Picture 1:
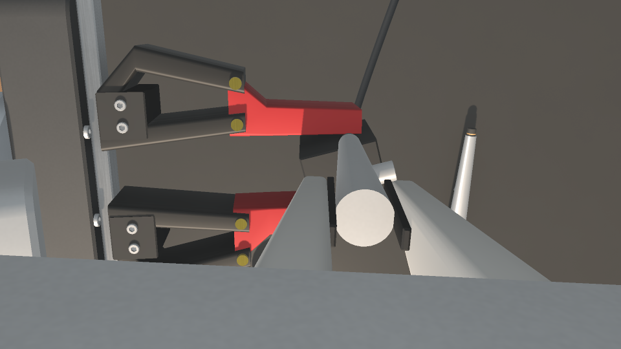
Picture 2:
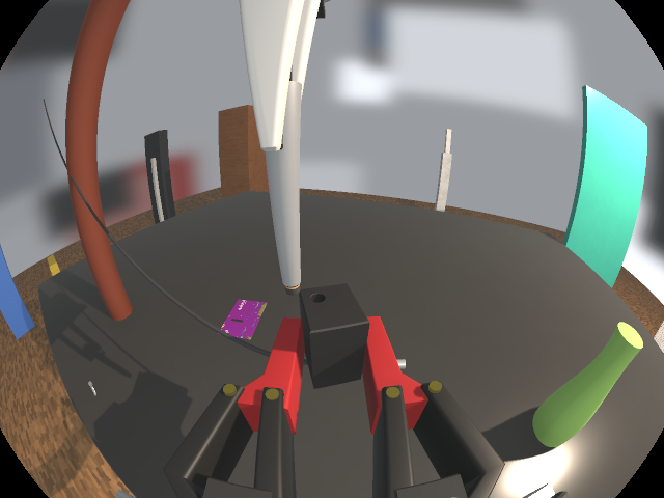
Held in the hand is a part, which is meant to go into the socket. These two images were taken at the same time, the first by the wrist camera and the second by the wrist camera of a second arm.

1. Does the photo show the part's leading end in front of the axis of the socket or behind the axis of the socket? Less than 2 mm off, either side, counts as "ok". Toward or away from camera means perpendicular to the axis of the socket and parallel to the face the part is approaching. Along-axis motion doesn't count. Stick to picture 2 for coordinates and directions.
in front
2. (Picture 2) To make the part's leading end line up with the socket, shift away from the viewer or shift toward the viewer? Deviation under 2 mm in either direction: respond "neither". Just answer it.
away
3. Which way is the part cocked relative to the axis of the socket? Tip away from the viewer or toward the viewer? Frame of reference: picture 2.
away
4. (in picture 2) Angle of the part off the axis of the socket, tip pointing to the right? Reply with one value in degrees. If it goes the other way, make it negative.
1
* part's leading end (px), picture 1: (348, 141)
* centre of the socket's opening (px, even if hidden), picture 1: (358, 164)
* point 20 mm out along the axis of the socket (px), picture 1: (363, 180)
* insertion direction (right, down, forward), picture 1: [-0.01, -0.28, 0.96]
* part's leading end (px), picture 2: (292, 291)
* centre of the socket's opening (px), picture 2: (317, 297)
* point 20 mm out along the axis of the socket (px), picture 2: (316, 256)
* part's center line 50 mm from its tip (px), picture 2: (283, 163)
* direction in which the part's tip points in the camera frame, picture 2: [0.00, 0.89, 0.45]
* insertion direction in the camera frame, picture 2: [-0.01, 0.91, 0.42]
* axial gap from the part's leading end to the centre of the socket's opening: 6.2 mm
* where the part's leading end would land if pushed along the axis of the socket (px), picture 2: (294, 302)
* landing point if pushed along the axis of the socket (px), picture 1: (347, 137)
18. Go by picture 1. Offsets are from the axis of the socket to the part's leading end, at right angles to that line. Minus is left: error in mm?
-4.0 mm
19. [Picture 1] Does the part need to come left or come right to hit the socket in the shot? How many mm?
Right, 4.0 mm
